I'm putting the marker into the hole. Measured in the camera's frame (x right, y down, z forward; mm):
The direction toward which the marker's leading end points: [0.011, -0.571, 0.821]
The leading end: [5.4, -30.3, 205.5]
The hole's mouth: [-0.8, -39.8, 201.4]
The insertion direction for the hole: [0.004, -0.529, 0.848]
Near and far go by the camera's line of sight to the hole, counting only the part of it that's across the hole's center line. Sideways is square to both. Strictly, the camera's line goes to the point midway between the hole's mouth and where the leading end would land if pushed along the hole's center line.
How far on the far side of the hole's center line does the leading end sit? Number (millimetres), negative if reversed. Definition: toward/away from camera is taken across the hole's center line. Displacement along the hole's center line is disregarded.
10
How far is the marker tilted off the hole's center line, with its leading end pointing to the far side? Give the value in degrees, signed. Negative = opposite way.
-3
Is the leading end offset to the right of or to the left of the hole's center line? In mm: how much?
Right, 6 mm
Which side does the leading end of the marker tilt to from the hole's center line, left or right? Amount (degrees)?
0°
